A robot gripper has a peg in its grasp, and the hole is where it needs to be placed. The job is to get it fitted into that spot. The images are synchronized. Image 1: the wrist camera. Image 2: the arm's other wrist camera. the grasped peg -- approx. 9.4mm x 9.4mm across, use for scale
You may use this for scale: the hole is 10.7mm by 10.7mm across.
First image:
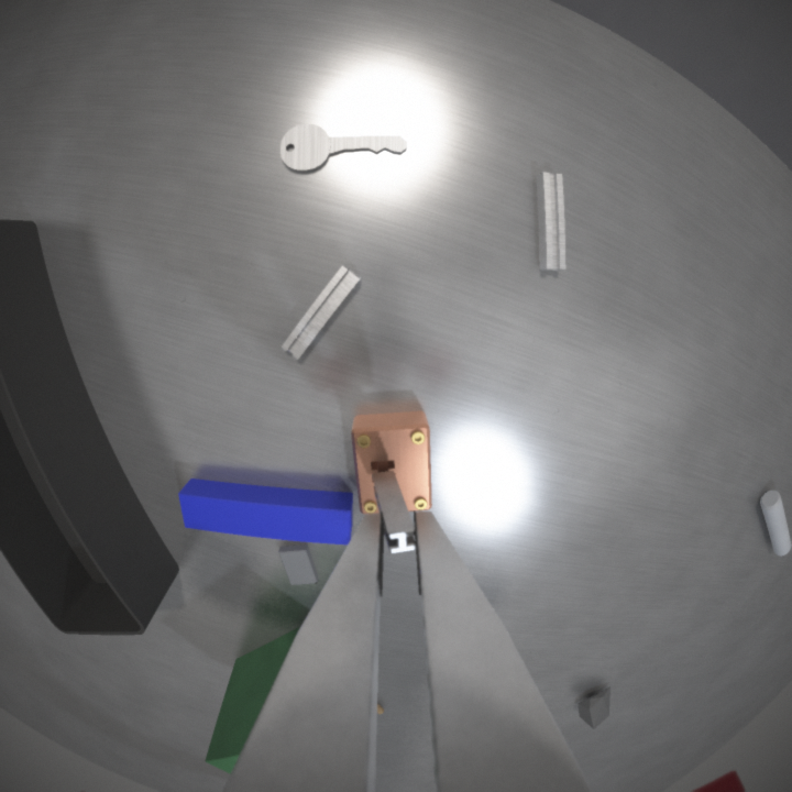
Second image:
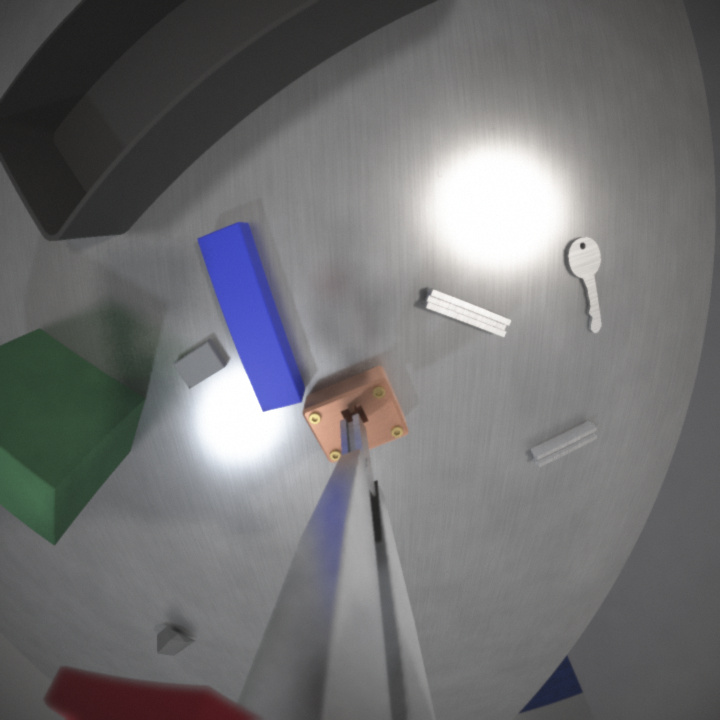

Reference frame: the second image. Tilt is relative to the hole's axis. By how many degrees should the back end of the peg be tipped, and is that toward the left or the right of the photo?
2°, toward the left.
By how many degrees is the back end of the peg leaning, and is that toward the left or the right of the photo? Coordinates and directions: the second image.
2°, toward the right.
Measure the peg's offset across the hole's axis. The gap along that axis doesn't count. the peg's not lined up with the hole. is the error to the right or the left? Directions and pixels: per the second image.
to the left
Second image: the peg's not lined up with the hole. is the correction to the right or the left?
to the right
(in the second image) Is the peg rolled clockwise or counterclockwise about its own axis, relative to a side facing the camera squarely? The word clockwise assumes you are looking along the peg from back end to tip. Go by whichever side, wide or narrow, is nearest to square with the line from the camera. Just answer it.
Counterclockwise
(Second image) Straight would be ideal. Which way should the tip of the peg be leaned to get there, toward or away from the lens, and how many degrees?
Away from the lens, 8°
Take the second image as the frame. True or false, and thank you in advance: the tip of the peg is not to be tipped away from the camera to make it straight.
False
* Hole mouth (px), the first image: [383, 471]
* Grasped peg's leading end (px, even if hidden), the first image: [383, 480]
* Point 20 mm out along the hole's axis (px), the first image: [383, 493]
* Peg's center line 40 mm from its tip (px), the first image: [399, 533]
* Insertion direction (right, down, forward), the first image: [-0.03, -0.29, 0.96]
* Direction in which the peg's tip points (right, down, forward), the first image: [-0.17, -0.29, 0.94]
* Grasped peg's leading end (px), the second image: [352, 423]
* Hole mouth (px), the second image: [354, 416]
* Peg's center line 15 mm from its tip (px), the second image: [354, 443]
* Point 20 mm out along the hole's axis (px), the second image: [355, 437]
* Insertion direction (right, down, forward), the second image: [-0.03, -0.33, 0.94]
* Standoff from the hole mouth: 6.6 mm
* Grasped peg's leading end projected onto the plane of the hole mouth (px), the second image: [352, 417]
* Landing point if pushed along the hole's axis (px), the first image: [383, 473]
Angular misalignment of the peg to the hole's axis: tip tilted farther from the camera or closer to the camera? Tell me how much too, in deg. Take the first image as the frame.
0°
